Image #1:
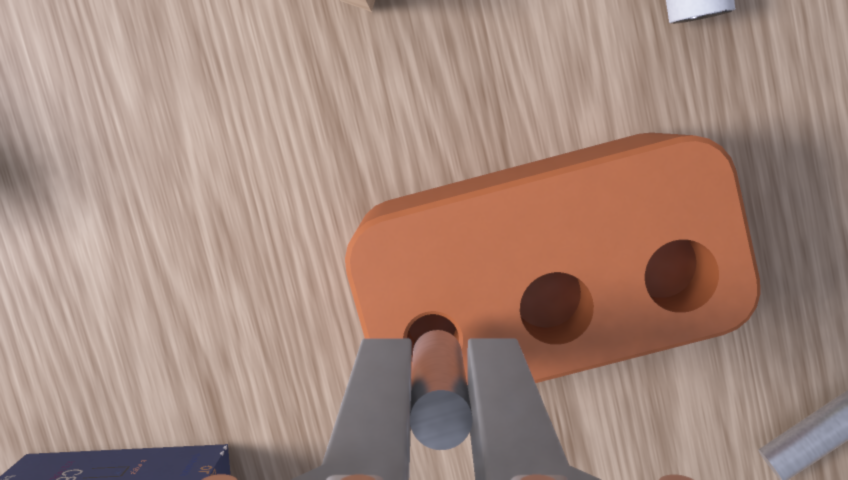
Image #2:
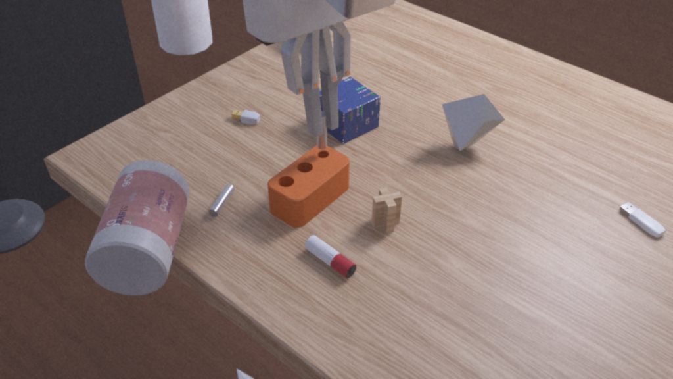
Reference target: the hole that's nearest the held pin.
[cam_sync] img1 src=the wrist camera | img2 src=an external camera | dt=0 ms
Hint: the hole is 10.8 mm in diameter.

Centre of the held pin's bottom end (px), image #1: (437, 354)
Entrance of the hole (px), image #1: (432, 340)
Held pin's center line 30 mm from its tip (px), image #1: (440, 404)
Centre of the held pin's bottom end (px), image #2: (322, 146)
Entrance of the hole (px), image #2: (322, 154)
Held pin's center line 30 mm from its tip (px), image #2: (321, 120)
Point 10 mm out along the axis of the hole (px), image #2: (322, 145)
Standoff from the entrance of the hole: 9.9 mm
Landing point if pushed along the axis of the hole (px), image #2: (322, 154)
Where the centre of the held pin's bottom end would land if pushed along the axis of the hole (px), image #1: (436, 341)
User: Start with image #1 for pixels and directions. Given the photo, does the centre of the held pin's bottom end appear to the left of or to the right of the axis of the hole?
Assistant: Right
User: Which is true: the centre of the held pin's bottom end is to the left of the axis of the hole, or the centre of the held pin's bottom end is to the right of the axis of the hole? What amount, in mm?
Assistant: Right, 0.8 mm
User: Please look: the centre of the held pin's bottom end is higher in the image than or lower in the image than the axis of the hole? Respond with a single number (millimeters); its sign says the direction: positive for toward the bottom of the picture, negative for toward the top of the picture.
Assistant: 0.1
